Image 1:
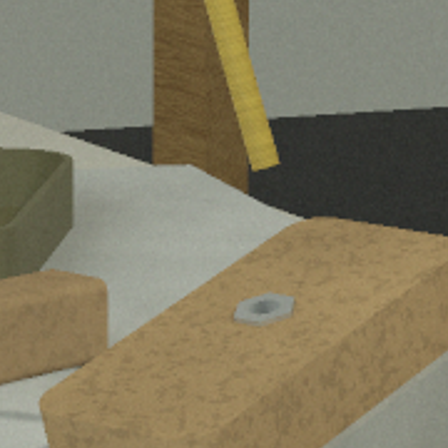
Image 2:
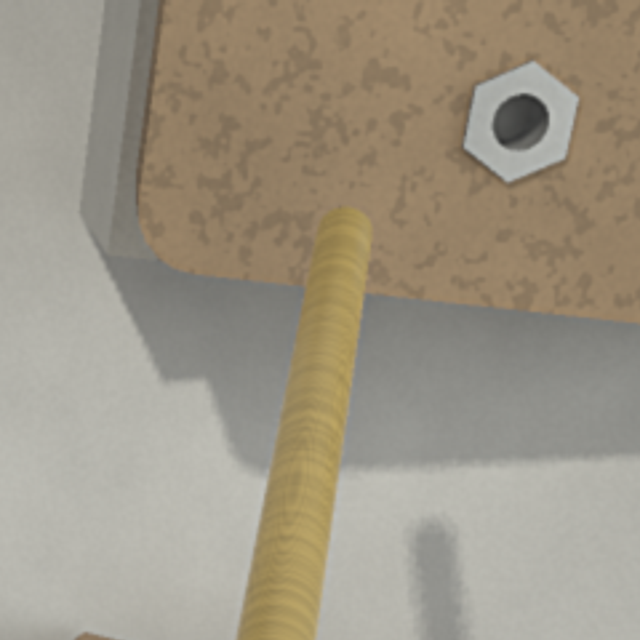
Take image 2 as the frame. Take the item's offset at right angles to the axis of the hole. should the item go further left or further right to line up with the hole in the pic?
further right

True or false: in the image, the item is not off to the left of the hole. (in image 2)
False

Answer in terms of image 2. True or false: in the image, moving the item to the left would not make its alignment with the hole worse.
False

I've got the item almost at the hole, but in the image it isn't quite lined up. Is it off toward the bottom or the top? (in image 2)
bottom

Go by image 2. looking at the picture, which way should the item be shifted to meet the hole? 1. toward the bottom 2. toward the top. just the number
2

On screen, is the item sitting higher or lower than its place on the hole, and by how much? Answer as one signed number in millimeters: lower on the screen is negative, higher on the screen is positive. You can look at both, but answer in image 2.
-10 mm

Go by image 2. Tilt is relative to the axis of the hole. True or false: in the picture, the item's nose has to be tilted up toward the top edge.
False

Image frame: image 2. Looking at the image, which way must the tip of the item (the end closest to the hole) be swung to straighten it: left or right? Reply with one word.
left
